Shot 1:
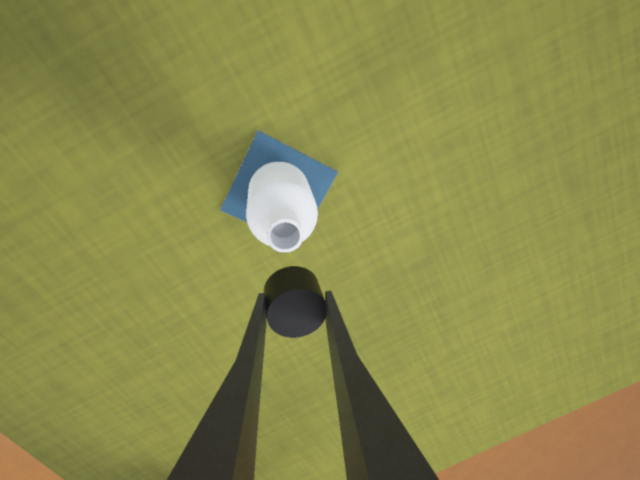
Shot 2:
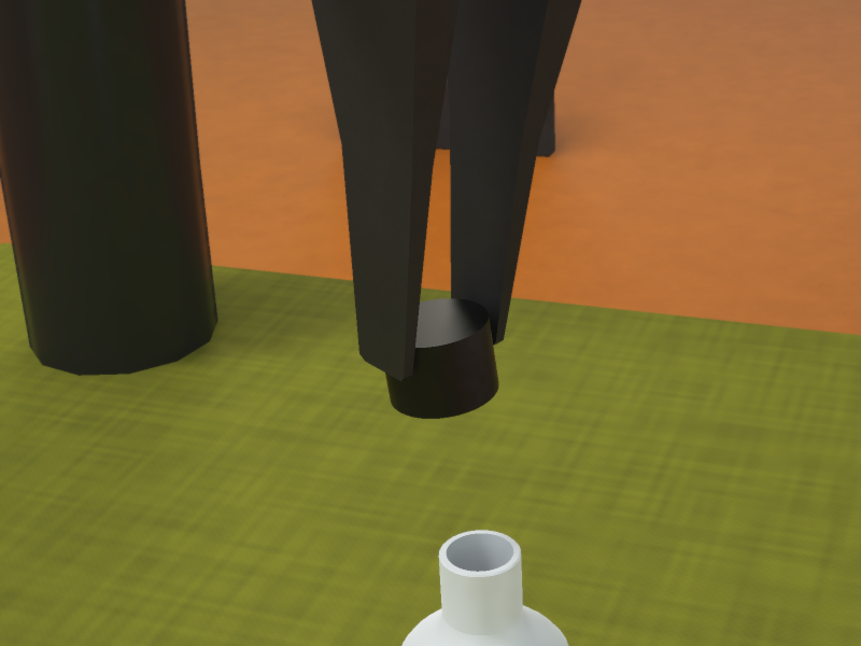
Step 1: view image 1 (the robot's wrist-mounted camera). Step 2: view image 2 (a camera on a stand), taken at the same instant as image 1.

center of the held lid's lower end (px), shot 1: [291, 289]
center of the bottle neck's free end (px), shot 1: [285, 236]
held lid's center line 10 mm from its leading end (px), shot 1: [294, 304]
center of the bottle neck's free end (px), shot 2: [479, 552]
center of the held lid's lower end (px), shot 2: [444, 392]
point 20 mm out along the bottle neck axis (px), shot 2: [476, 472]
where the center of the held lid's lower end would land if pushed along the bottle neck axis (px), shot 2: [452, 538]
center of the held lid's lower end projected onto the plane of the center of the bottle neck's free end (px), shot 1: [286, 251]
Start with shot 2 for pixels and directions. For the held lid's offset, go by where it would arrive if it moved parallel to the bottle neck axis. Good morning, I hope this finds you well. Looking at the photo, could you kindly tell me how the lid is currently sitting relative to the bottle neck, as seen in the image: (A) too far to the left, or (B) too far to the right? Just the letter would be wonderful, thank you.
A
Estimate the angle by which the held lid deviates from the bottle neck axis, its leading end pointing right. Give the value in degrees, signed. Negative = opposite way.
6
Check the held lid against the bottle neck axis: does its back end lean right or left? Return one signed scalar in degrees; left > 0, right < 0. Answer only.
6
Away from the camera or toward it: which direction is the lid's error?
Away from the camera.
